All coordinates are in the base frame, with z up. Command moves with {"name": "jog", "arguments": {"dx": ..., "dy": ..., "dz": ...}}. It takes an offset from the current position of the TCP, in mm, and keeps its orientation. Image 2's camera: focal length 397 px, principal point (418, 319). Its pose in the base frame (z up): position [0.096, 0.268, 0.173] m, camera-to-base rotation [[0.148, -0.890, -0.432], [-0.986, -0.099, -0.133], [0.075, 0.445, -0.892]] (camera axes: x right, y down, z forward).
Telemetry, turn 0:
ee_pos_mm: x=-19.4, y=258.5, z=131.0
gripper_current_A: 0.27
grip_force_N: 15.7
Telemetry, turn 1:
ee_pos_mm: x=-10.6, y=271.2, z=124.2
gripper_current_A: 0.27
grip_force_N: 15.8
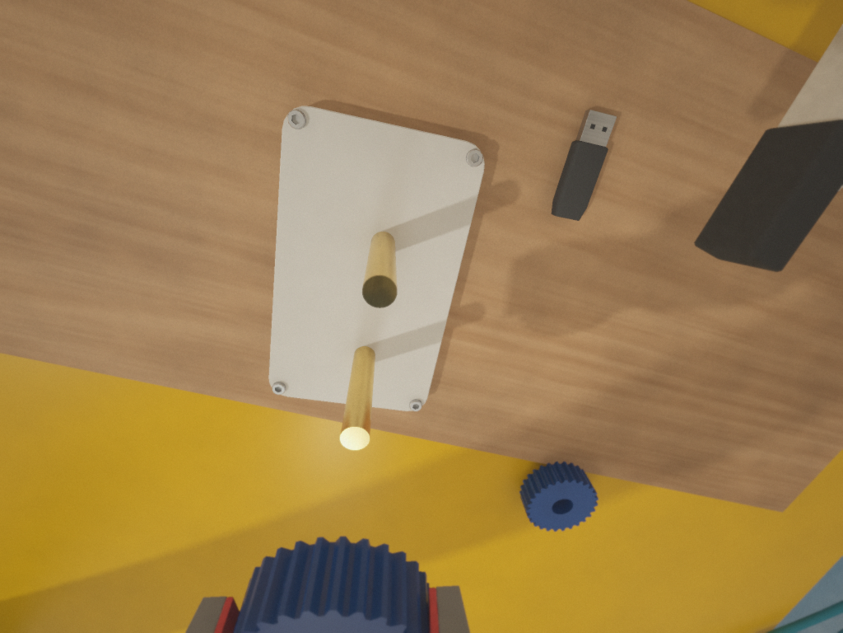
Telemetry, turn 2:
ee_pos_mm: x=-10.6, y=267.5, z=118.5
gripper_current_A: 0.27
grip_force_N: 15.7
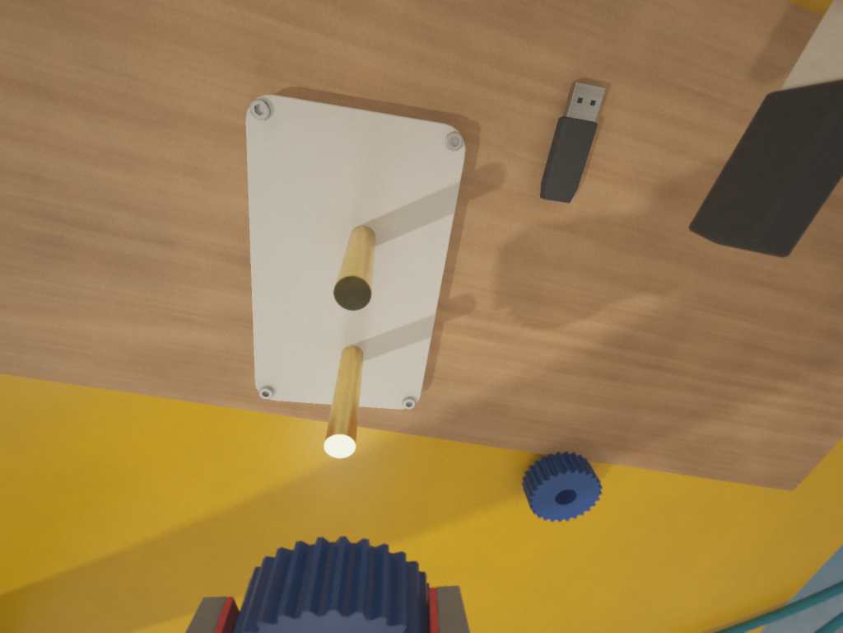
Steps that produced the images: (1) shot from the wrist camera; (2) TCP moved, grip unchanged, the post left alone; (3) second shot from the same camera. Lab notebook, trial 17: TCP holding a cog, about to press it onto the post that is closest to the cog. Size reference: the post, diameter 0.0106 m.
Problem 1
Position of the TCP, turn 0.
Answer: x=-19.4, y=258.5, z=131.0
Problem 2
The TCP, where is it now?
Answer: x=-10.6, y=267.5, z=118.5
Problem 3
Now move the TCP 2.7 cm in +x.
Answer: {"name": "jog", "arguments": {"dx": 27.0, "dy": 0.0, "dz": 0.0}}
